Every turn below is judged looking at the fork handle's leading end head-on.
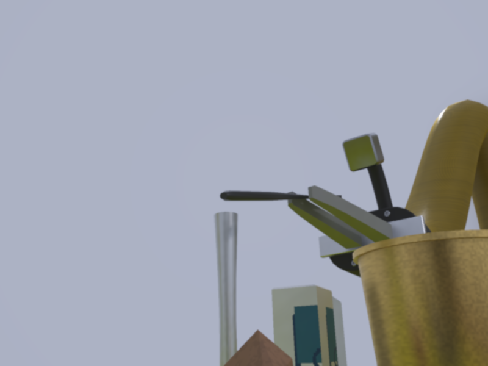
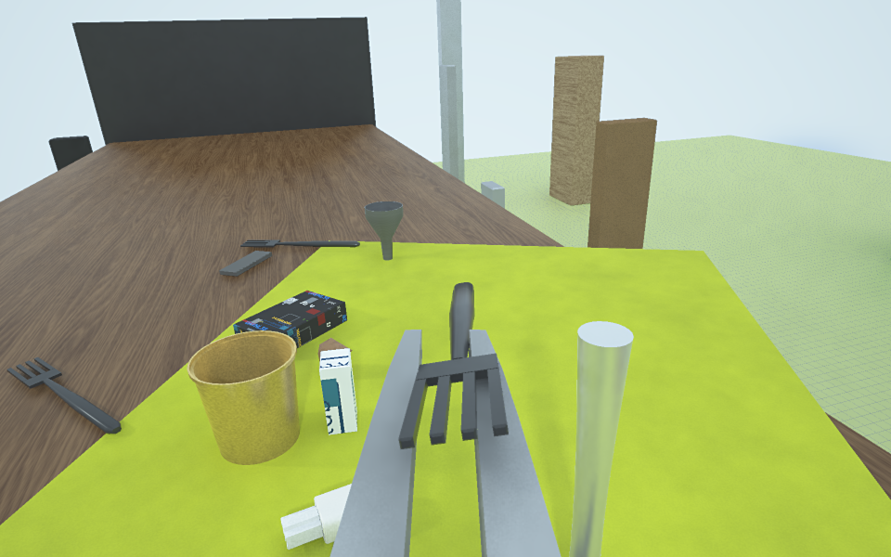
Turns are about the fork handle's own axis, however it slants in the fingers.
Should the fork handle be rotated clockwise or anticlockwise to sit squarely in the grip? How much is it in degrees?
Anticlockwise, 10°
